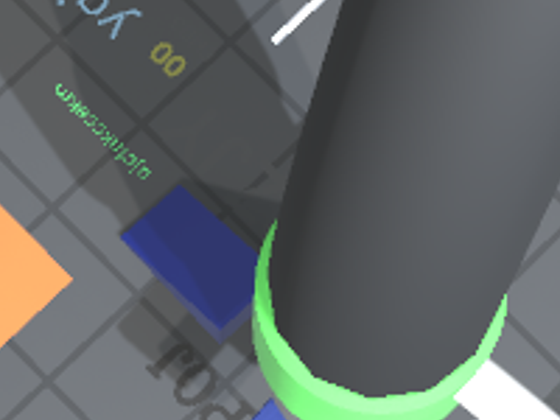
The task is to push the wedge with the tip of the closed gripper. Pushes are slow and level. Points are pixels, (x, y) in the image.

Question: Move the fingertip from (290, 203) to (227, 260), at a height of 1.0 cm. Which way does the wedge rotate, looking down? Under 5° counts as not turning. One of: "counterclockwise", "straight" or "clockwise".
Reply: straight
